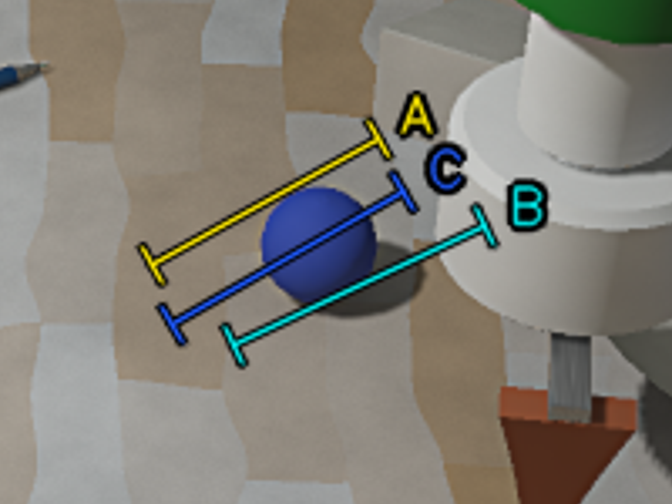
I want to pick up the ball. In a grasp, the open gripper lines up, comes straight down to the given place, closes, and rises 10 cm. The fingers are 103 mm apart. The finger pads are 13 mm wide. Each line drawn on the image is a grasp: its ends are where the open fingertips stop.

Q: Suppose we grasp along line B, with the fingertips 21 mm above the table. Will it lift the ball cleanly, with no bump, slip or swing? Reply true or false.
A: false
